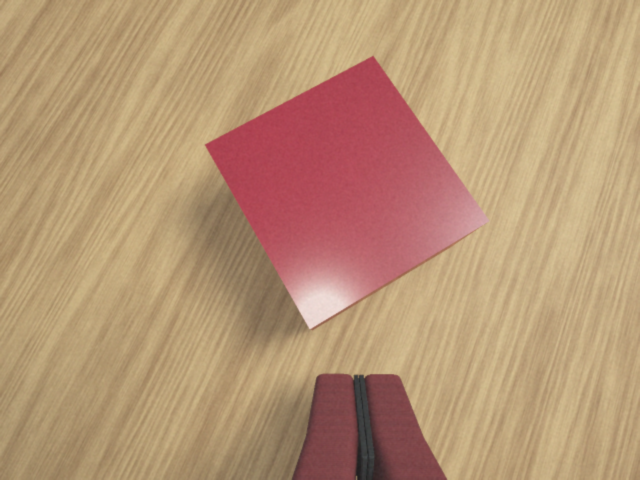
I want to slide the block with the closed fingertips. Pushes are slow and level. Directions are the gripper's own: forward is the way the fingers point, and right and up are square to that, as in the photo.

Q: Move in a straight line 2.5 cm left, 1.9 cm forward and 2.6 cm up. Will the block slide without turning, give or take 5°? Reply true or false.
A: false

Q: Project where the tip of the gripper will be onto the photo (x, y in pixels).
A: [266, 272]

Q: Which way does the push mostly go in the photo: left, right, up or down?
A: up

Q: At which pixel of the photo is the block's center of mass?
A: [340, 202]

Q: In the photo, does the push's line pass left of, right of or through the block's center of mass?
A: Left of it
